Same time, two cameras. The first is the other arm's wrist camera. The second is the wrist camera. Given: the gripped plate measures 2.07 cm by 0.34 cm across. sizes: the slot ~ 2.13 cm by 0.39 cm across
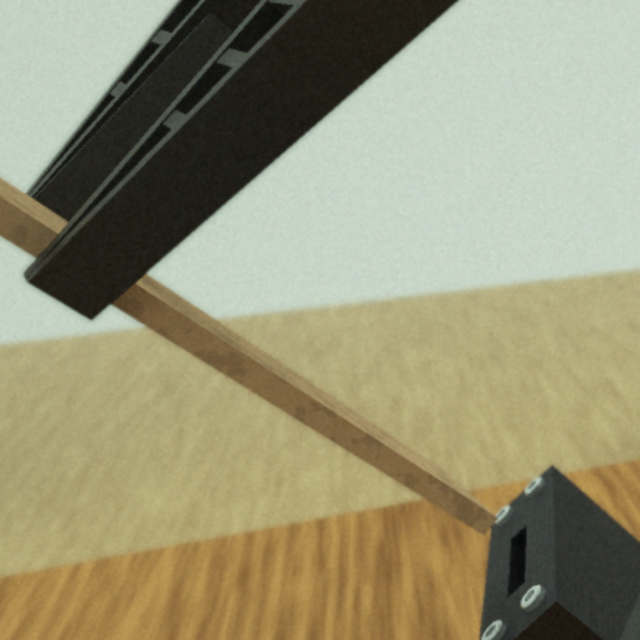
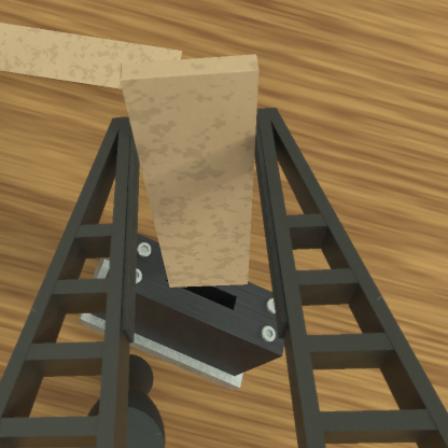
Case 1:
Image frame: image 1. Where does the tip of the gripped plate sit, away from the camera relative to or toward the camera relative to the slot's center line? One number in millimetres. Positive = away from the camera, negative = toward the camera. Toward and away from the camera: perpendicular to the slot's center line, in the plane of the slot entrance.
-3.2
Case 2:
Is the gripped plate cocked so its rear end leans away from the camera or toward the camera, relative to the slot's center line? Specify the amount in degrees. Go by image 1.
toward, 21°
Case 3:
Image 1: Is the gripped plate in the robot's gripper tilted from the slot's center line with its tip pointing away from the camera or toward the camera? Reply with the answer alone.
away
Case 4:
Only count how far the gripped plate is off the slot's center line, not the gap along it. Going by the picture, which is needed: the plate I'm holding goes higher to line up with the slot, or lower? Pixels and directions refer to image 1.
lower
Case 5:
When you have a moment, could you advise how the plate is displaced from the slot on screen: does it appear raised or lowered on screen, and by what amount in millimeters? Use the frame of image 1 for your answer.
Raised, 1.7 mm
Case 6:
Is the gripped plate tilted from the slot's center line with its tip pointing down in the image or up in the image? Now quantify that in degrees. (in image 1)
up, 6°
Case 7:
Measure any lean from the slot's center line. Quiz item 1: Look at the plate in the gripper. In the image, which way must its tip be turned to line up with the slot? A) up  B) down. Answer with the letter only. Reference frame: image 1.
B
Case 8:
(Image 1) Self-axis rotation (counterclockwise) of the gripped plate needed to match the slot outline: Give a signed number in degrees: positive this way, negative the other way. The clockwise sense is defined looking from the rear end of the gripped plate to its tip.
-18
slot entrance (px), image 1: (516, 559)
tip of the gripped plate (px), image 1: (463, 501)
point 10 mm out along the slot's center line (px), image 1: (472, 522)
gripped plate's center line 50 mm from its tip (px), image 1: (179, 319)
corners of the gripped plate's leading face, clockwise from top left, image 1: (443, 469), (498, 518), (484, 536), (431, 485)
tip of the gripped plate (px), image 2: (208, 279)
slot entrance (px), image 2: (201, 288)
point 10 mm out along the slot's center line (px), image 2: (213, 278)
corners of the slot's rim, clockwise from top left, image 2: (170, 268), (236, 296), (233, 309), (166, 280)
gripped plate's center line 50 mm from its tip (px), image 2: (199, 182)
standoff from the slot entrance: 14.4 mm
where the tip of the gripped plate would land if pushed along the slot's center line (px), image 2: (191, 294)
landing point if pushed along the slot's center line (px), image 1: (528, 554)
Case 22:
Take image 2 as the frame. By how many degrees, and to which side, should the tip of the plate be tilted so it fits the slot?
21° to the left
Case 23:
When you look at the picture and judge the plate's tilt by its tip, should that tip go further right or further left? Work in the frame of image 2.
The tip should go further left.
